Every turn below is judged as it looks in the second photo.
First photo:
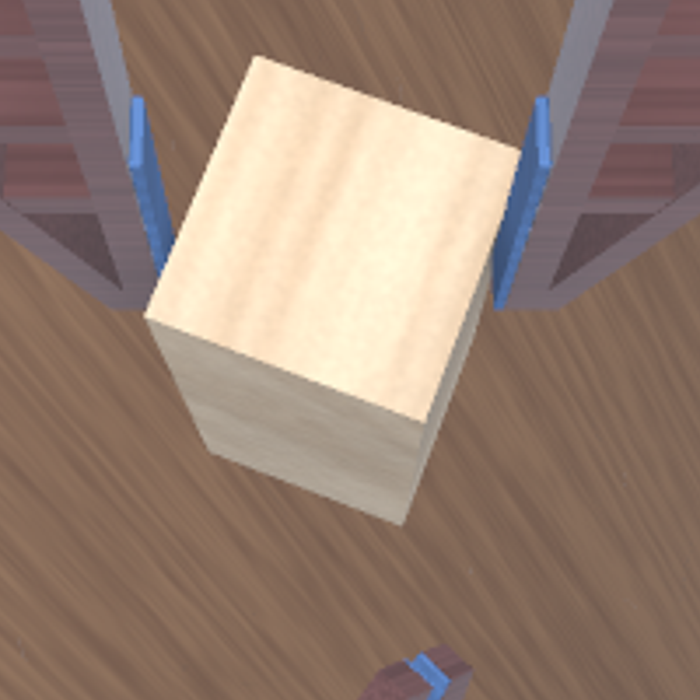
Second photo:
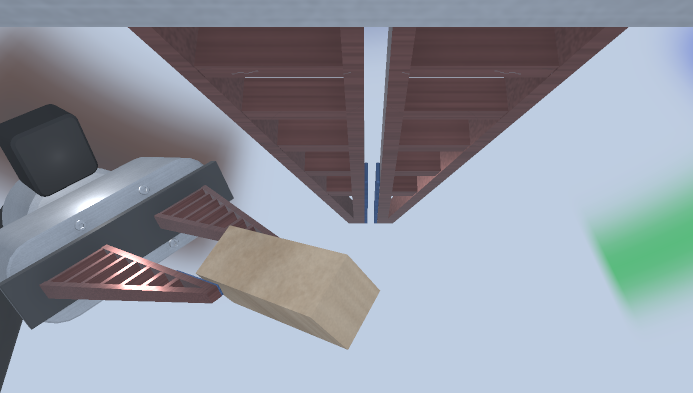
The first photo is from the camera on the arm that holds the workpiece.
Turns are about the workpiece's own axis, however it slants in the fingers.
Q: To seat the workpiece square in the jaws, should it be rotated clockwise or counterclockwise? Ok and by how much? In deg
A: Clockwise, 21°
